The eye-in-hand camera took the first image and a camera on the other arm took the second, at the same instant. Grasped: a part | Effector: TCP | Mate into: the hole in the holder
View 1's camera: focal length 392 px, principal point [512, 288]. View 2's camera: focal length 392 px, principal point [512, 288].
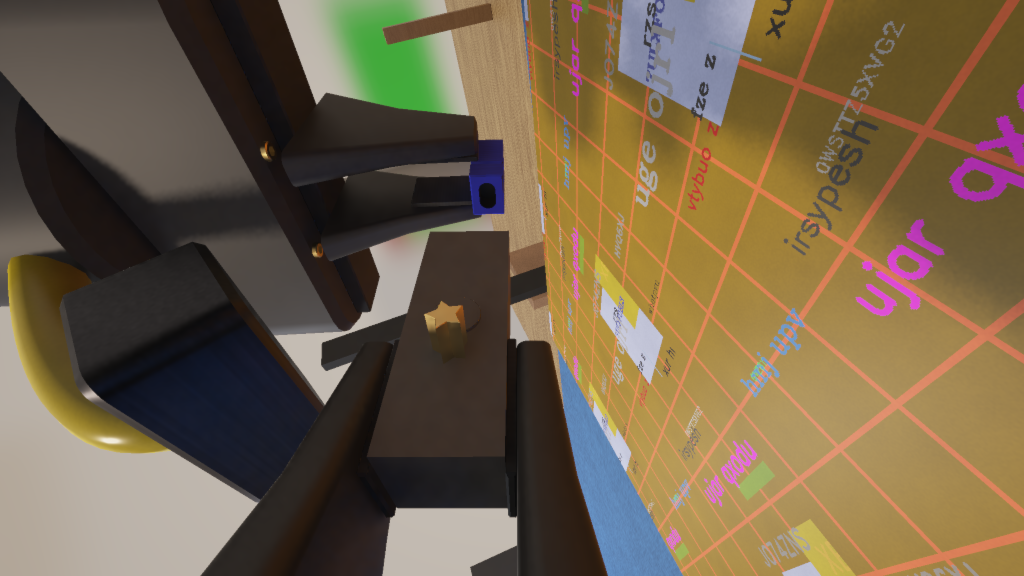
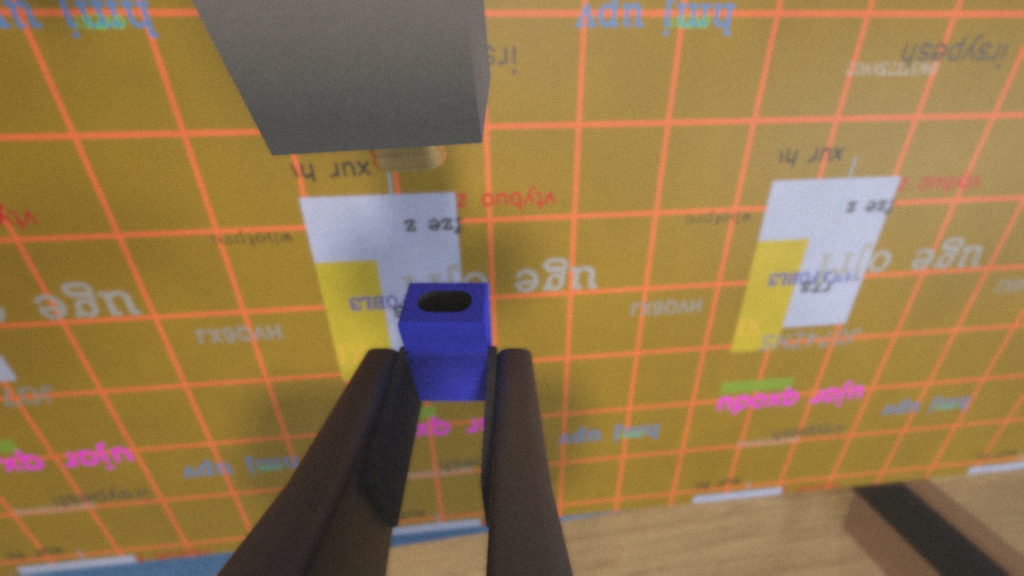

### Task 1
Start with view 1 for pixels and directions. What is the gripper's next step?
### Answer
Tilt the part's tail end 3.5° further from the camera, pivoting on its tip. Shift the part 0.003 m to the right. Then push it straight in.
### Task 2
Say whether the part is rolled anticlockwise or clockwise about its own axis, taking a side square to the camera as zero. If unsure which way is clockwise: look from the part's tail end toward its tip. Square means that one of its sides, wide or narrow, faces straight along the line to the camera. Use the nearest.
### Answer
Anticlockwise
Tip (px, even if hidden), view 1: [474, 249]
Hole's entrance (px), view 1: [487, 196]
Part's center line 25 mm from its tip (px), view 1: [465, 322]
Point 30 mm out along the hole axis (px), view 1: [484, 264]
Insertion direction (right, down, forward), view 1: [-0.01, -0.72, 0.69]
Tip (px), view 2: [410, 161]
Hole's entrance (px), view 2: [444, 301]
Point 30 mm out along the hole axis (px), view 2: [412, 108]
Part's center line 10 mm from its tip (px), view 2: [385, 64]
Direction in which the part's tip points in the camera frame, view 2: [0.06, 0.71, 0.70]
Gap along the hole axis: 0.025 m
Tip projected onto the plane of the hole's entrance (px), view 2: [439, 312]
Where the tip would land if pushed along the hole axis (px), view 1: [479, 194]
